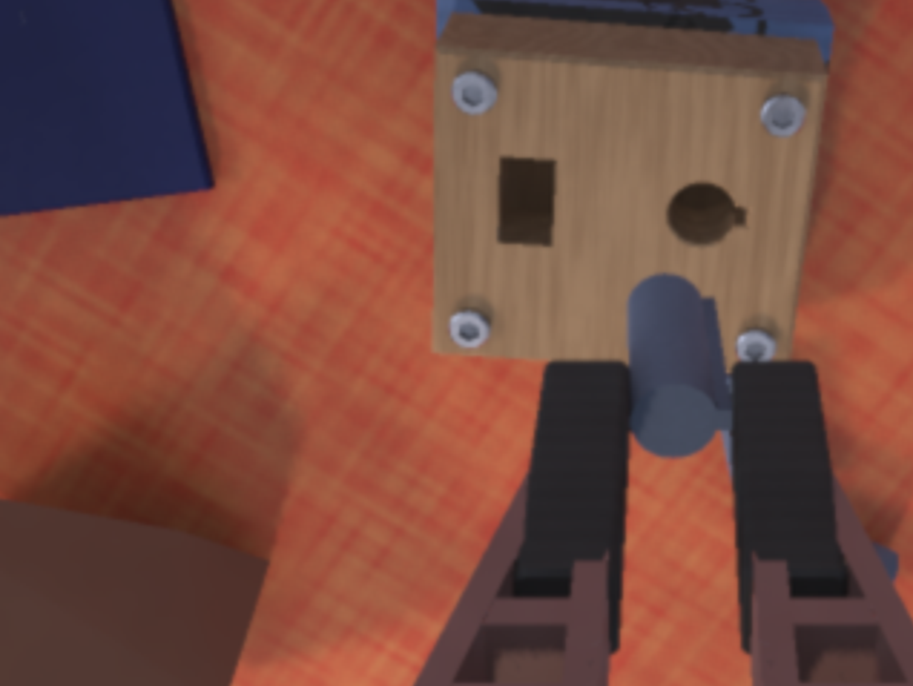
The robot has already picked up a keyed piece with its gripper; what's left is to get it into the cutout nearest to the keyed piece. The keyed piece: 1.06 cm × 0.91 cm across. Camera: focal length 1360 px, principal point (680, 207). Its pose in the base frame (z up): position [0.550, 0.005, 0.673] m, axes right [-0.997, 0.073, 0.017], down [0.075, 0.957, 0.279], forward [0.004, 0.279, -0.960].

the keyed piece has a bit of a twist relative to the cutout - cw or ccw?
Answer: ccw
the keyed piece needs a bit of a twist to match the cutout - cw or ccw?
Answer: cw
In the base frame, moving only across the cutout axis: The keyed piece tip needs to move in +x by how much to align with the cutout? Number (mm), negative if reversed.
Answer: -5.0
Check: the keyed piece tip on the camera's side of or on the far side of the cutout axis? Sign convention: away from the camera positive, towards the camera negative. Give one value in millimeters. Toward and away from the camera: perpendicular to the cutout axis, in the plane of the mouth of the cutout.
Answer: 0.0
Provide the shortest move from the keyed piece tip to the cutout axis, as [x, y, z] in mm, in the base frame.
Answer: [-5.0, 0.3, 0.1]
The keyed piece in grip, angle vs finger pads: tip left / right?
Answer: Left
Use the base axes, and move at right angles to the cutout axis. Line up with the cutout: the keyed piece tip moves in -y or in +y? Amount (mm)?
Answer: +y, 0.3 mm
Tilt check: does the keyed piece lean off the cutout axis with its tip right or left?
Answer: Left
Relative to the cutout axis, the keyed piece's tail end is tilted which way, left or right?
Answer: Right
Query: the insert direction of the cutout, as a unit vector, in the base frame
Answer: [-0.02, -0.14, -0.99]
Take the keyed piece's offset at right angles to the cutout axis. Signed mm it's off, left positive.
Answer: 5.0 mm
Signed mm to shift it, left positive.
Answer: -5.0 mm
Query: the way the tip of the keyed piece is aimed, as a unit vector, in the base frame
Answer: [0.02, -0.15, -0.99]
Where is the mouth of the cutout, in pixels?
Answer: (702, 214)
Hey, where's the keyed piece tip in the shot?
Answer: (664, 307)
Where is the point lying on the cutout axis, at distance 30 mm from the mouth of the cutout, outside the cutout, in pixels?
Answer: (707, 320)
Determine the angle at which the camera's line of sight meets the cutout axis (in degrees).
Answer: 25°
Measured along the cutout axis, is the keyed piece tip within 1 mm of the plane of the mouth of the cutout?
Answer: No
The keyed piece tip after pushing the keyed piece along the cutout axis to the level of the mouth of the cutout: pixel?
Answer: (665, 215)
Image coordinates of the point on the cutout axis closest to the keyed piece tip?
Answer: (706, 306)
